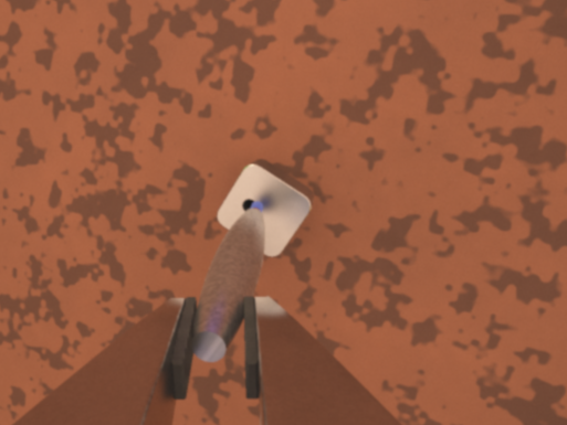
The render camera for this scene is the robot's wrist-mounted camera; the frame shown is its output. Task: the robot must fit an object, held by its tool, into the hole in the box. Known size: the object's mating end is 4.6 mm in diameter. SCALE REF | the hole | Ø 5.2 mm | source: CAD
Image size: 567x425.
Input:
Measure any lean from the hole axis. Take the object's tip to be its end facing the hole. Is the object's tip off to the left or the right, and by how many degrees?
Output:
The left, 4°

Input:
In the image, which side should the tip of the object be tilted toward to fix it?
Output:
Right

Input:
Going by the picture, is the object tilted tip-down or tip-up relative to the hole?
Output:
tip-up

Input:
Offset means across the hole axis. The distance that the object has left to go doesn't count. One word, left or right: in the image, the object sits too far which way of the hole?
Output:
right

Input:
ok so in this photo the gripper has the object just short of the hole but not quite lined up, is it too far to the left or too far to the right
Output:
too far to the right

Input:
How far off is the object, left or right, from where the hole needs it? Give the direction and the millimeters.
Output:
3.1 mm right
